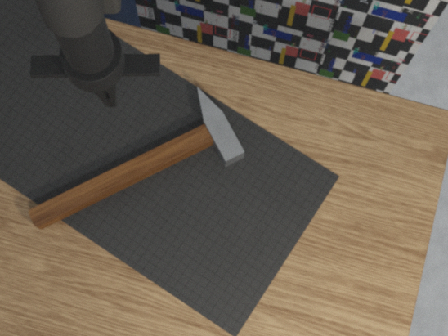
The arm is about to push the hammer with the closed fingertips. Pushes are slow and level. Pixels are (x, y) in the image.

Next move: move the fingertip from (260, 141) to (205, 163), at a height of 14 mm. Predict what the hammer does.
It slides, and turns clockwise by about 45° (seen from above).
